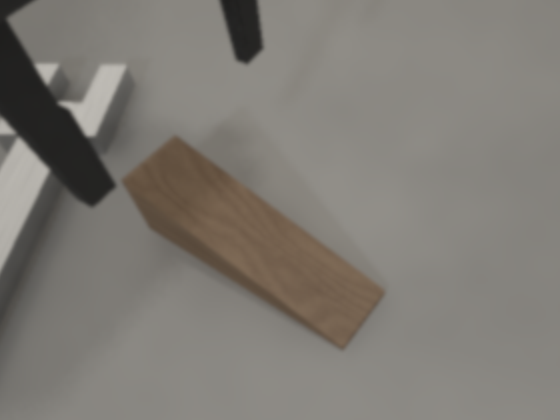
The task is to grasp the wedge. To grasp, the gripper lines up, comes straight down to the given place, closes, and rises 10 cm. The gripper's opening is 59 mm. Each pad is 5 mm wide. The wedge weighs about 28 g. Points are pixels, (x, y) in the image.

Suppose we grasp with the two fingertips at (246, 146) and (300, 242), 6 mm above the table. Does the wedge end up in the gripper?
No
